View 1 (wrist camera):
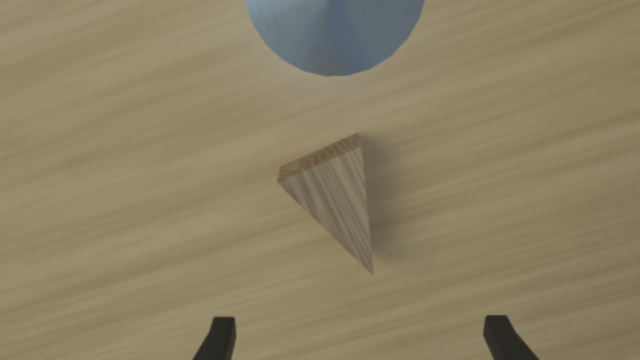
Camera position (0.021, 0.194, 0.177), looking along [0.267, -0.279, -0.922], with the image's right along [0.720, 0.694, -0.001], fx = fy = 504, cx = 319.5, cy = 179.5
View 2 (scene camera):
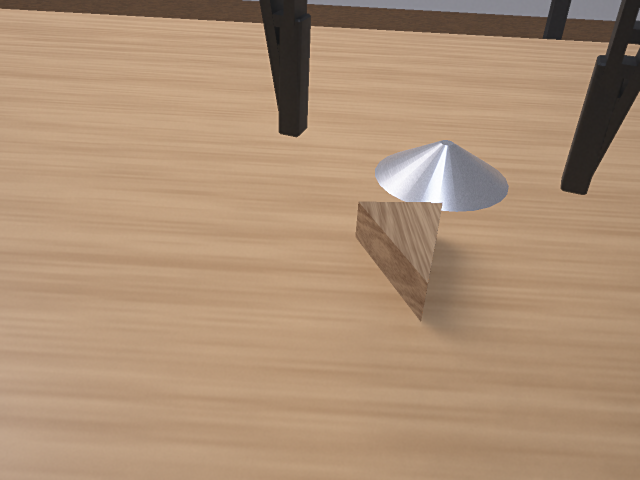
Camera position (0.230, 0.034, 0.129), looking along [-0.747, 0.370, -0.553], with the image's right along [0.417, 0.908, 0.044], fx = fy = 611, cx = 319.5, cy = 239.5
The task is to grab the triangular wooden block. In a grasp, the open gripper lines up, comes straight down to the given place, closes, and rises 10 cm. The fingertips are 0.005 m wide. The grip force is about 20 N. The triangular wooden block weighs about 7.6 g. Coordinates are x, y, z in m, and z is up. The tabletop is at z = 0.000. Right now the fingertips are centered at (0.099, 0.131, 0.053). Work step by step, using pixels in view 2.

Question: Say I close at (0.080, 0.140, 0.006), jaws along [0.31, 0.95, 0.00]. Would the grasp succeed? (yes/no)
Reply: Open fingertips: (296, 255) and (500, 248)
Their height above the table: 0.006 m
Way in: clear.
The fingers overlap it by 0.010 m from their tips.
Width at the pads: 0.021 m
Once gripped, the pads press on it about 20° from head-on.
Weight: about 7.6 g
Center of mass: (406, 244), 0.002 m horizontally from the middle of where it's gripped
The pads can hold that.
Answer: yes
